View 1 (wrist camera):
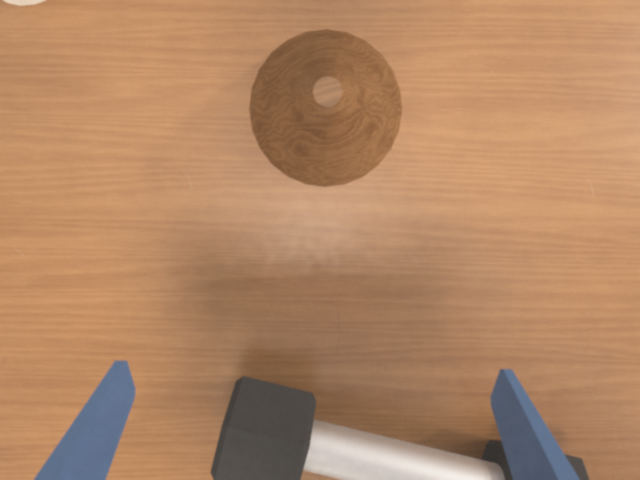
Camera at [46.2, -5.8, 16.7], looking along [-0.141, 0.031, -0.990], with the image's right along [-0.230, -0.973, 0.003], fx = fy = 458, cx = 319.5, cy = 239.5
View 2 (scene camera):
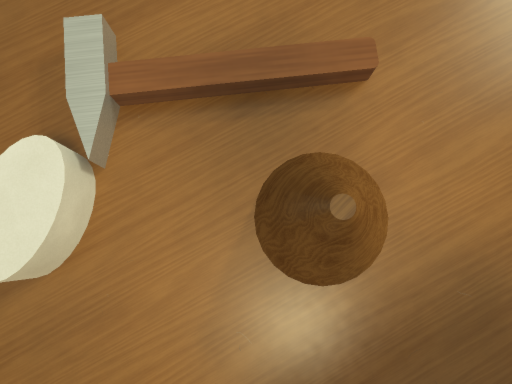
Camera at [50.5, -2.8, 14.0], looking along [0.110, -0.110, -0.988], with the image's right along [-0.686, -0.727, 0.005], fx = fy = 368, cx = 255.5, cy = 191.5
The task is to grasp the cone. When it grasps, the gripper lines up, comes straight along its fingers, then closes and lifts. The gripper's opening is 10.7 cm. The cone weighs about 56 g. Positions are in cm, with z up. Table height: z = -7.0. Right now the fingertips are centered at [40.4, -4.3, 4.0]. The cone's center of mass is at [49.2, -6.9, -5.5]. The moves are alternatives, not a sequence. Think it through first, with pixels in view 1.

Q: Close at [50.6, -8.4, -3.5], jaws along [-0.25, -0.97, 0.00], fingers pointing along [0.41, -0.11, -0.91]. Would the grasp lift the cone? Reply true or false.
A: Open fingertips: [227, 54] and [481, 60]
Their height above the table: 3.5 cm
Way in: clear.
The fingers overlap it by 2.2 cm from their tips.
They meet a corner or a slope.
That's too steep for friction to hold.
Answer: false

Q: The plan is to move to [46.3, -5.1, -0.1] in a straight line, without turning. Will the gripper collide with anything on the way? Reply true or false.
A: Path of the gripper's tip: [313, 379] to [298, 174]
Height above the table: 11.0 cm to 6.9 cm
Nothing is in the way.
Answer: false

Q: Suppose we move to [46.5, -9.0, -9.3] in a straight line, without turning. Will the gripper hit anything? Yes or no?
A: Path of the gripper's tip: [313, 379] to [373, 154]
Height above the table: 11.0 cm to -2.3 cm
After 12.5 cm, a finger hits the table at [262, 187].
Answer: Yes
